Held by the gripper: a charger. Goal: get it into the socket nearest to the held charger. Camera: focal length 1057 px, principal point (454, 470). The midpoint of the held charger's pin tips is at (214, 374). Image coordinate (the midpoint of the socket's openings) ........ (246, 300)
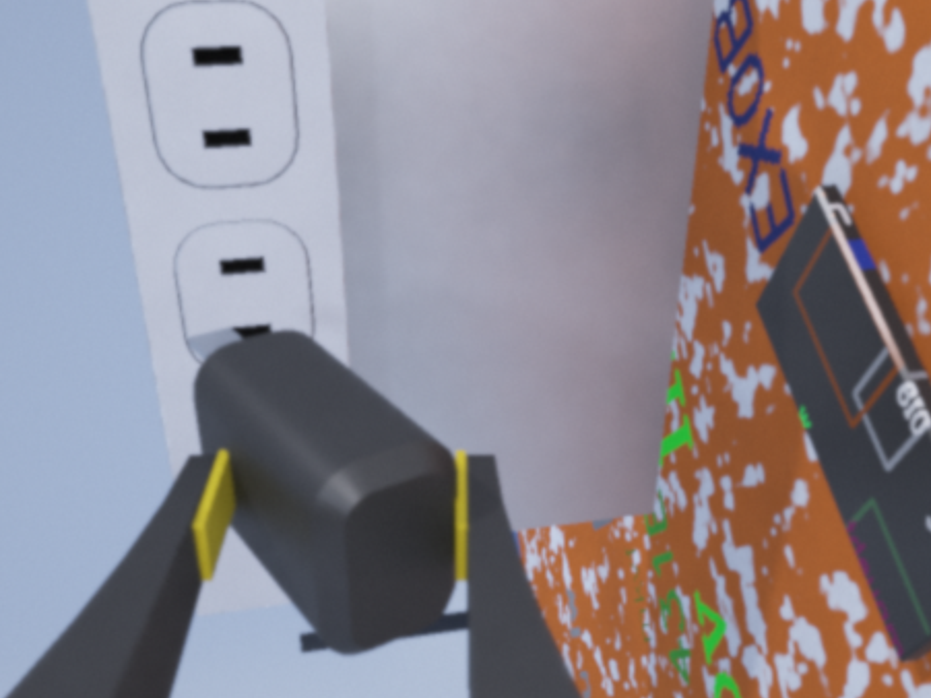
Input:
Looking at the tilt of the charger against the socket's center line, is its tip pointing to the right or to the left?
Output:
Left

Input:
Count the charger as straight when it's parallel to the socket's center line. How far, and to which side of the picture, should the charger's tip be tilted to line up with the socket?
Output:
21° to the right

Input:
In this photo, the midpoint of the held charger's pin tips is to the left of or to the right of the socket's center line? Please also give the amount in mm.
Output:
6.0 mm left

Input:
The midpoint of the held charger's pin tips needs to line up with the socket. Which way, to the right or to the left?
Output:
Right

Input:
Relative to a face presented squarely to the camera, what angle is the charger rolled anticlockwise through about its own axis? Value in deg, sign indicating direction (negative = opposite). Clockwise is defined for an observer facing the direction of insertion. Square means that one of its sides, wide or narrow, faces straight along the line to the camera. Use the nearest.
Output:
-32

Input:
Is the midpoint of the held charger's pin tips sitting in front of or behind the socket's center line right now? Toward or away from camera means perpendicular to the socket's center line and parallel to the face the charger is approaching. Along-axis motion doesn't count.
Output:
In front

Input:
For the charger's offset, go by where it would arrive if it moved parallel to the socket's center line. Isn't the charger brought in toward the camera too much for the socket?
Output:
Yes
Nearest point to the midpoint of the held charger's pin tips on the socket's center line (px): (255, 382)
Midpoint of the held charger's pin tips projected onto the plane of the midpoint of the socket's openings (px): (211, 291)

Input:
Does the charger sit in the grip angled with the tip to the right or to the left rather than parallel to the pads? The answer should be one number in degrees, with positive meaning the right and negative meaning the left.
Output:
-33
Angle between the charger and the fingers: 33 degrees
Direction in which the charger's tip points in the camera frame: [-0.54, -0.45, 0.71]
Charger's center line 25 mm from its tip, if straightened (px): (217, 460)
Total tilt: 21 degrees
